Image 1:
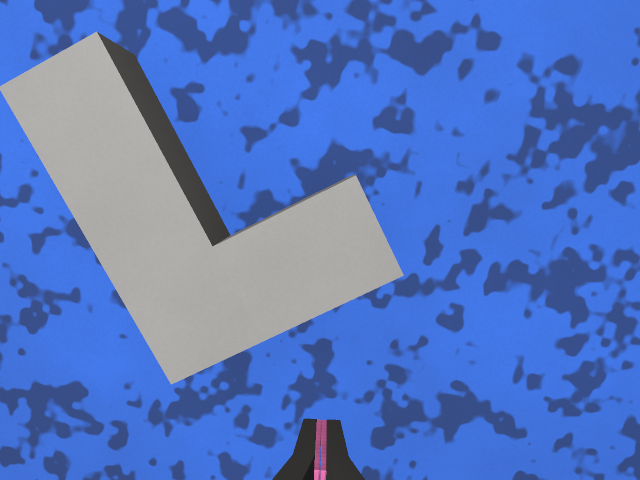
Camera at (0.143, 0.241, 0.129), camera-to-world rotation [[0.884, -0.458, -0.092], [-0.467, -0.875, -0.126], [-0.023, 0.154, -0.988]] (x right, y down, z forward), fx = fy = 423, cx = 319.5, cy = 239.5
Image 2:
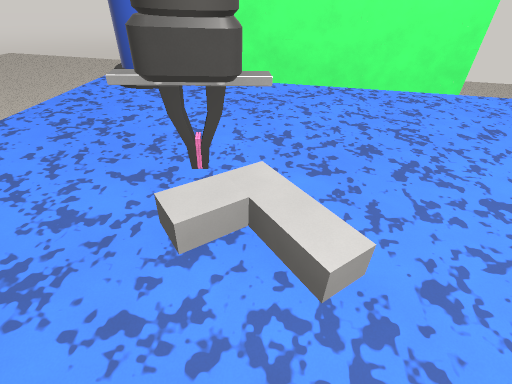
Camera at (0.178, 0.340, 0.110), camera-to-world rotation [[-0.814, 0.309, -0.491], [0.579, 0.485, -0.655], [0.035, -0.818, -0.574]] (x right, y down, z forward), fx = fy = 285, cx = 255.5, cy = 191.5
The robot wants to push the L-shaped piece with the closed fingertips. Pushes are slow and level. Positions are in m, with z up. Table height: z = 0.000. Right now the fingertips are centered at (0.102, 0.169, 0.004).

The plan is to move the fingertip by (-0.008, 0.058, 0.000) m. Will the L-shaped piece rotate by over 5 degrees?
Yes

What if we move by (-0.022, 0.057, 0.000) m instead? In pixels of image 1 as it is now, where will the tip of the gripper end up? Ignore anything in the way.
(173, 312)
